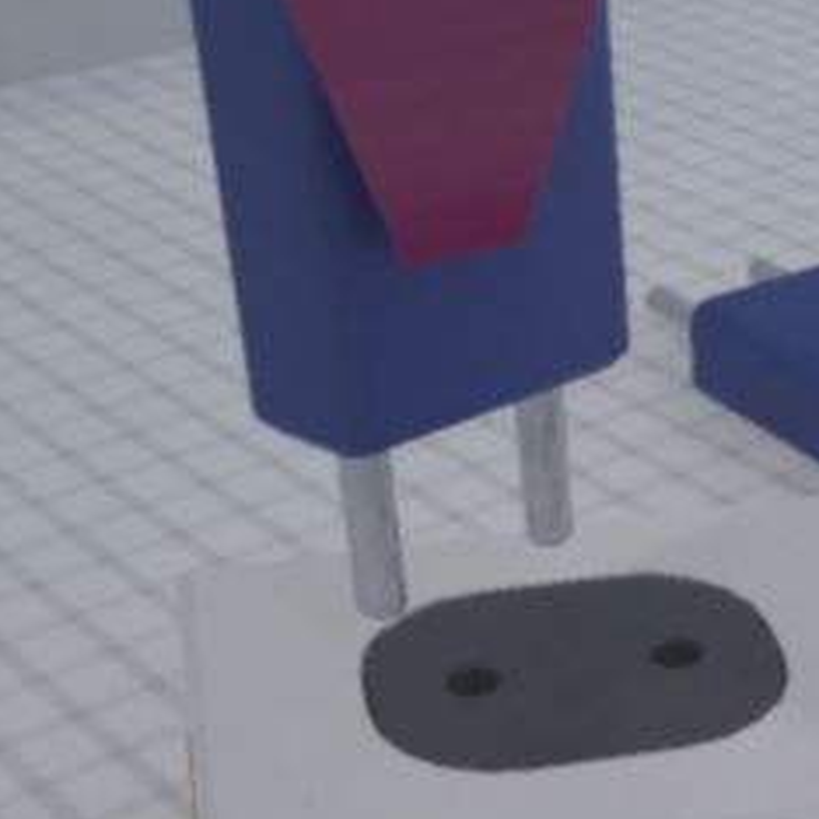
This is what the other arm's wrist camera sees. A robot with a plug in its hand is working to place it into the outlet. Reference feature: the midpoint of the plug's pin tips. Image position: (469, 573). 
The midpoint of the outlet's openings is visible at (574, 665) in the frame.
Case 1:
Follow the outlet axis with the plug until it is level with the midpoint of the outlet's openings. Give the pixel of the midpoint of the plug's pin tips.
(477, 679)
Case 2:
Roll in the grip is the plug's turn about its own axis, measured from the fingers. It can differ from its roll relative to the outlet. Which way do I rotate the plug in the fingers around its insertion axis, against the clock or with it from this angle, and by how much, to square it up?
With the clock, 30.5°
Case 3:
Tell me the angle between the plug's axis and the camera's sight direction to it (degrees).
65.3°
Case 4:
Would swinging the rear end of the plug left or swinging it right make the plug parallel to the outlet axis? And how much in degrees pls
right, 1.5°
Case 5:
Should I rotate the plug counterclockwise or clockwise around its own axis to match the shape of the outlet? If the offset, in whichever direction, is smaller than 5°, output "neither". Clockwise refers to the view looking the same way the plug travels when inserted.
clockwise
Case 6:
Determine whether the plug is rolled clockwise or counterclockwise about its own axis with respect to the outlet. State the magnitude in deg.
counterclockwise, 32.2°
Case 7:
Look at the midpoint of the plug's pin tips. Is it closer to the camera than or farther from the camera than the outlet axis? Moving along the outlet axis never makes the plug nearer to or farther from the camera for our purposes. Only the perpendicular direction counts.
closer
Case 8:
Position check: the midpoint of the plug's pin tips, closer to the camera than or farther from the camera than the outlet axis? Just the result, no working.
closer
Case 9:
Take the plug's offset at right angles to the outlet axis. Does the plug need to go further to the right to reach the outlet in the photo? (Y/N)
Y
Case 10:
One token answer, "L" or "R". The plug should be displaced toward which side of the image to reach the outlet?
R
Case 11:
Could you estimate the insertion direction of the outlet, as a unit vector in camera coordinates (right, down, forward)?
[-0.02, 0.82, 0.57]
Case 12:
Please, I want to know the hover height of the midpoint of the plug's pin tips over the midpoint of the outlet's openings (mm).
11.1 mm
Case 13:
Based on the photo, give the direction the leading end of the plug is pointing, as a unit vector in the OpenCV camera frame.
[0.02, 0.87, 0.49]
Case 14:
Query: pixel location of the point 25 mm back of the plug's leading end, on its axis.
(439, 295)
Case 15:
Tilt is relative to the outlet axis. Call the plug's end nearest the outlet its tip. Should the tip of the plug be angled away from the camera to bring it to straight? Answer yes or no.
yes
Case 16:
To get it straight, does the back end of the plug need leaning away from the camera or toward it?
Toward the camera
